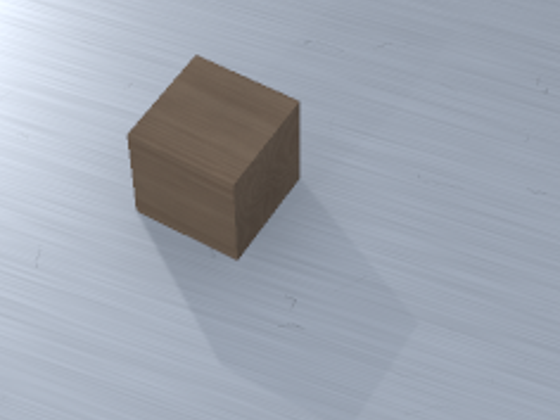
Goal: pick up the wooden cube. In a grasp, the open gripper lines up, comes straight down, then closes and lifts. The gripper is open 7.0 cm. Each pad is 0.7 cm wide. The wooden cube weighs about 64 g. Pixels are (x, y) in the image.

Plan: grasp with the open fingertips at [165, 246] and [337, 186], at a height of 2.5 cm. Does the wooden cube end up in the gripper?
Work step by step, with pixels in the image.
Way in: clear.
The fingers overlap it by 2.2 cm from their tips.
They only catch its edge, so the first finger pushes it aside.
Answer: No
